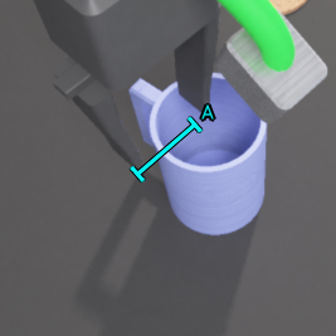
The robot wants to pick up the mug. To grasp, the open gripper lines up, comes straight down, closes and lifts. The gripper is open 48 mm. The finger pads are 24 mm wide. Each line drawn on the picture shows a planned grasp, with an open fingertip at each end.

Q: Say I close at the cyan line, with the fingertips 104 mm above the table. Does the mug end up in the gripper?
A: No
